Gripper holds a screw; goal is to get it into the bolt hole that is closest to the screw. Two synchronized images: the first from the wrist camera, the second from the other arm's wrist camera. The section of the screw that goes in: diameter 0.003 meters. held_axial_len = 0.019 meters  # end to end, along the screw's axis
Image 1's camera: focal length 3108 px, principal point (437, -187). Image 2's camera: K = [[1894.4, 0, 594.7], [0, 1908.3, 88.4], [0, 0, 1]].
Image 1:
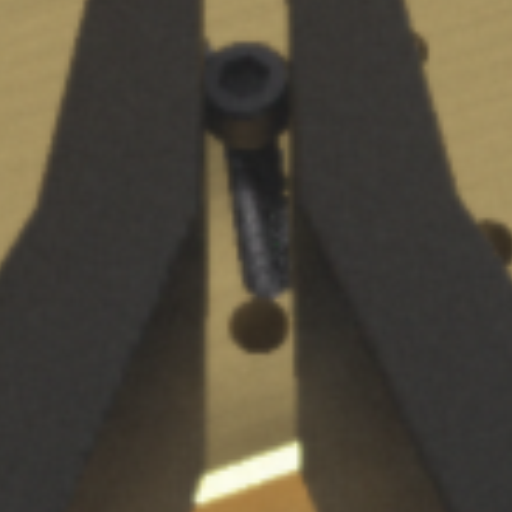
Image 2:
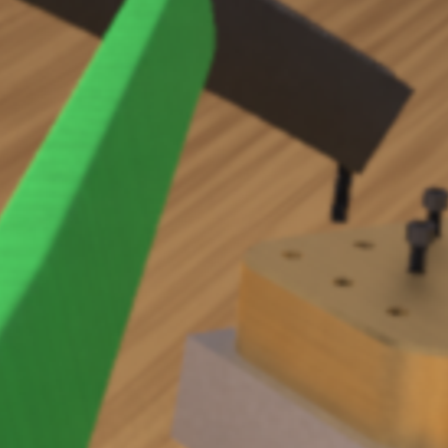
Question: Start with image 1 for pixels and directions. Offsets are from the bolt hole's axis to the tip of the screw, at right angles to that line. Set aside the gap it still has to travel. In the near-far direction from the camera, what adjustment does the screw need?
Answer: Move it farther from the camera.

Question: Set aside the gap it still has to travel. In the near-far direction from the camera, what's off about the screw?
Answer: It's too near the camera.

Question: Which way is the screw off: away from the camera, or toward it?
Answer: toward

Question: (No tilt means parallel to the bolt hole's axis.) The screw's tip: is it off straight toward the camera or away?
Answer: Toward, by 3°.

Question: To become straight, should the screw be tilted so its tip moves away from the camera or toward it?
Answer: It should be tilted so its tip moves away from the camera.

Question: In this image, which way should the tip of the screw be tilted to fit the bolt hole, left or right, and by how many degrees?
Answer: Left, 2 degrees

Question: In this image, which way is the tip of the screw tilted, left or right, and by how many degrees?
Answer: Right, 2 degrees
